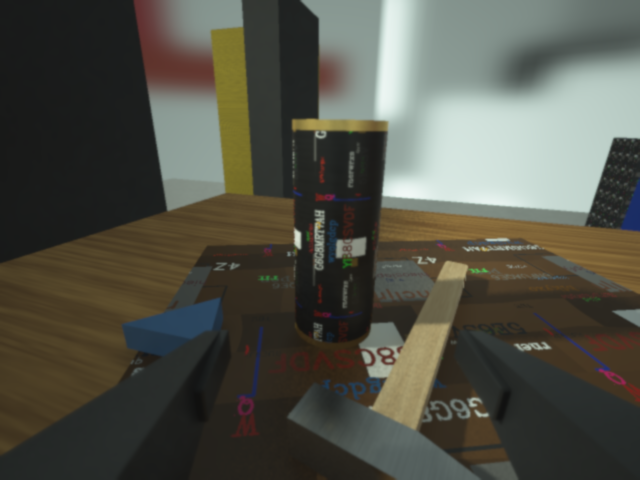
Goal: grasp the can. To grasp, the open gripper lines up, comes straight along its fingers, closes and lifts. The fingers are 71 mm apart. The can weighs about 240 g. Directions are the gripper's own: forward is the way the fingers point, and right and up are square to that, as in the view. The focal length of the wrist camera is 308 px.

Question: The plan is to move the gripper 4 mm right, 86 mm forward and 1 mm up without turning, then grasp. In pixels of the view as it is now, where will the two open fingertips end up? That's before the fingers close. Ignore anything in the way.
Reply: (275, 242) and (398, 243)

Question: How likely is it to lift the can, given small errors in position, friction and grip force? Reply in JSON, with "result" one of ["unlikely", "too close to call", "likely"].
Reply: {"result": "unlikely"}

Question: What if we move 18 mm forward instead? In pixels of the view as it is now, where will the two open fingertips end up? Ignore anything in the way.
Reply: (241, 311) and (434, 311)

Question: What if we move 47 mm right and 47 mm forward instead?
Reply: (359, 275) and (512, 276)
